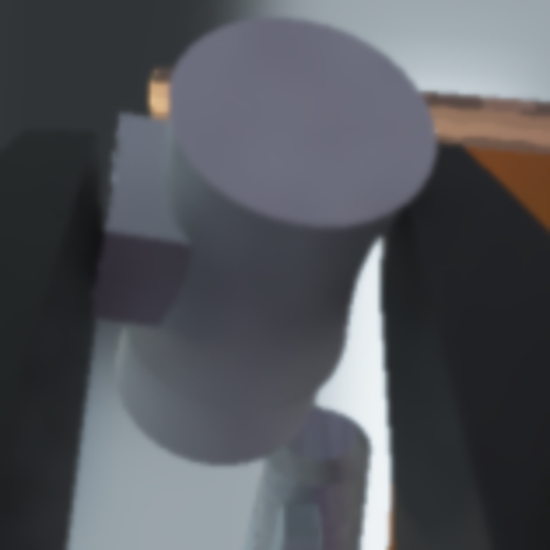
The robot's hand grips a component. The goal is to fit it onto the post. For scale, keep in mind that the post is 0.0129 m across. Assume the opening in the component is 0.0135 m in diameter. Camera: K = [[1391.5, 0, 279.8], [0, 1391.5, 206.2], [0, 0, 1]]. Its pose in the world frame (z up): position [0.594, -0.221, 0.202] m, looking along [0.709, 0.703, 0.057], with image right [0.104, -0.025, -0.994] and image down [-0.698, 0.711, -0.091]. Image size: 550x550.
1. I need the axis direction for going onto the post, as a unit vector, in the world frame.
[-0.18, 0.98, 0.00]
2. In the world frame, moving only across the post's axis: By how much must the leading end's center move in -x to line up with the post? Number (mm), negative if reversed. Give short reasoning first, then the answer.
Move right ≈ 12.2 mm, along [0.07, 0.01, -1.00]
Move away from the camera ≈ -1.0 mm, along [0.98, 0.18, 0.07]
x: 12.2 × 0.07 + -1.0 × 0.98 = -0.1 mm
Answer: +0.1
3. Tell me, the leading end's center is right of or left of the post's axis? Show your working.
Leading end at (215, 376), post at (318, 432)
Gap along the axis ≈ 7.0 mm
Pushed straight on, it lands at (214, 422)
Its miss has a component of 104.7 px left
Scale that way ≈ 8.57 px/mm
Offset = 104.7 / 8.57 = 12.2 mm
Answer: left
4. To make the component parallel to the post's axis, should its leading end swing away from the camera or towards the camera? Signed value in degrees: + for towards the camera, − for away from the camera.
+17
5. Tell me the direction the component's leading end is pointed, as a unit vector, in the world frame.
[0.10, 0.98, 0.20]
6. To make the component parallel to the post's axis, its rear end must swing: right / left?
left
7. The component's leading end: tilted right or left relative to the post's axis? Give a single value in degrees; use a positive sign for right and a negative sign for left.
-10
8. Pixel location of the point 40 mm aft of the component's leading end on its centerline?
(291, 153)
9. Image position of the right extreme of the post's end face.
(356, 434)
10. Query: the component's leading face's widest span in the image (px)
200 px
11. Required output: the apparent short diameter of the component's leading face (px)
170 px
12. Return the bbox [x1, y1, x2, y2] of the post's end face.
[281, 407, 356, 459]
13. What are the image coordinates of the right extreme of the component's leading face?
(312, 390)
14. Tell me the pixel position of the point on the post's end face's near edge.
(318, 459)
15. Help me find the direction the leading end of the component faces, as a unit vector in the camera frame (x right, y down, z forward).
[-0.21, 0.61, 0.77]
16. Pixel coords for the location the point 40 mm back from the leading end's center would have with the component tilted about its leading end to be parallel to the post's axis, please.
(221, 67)
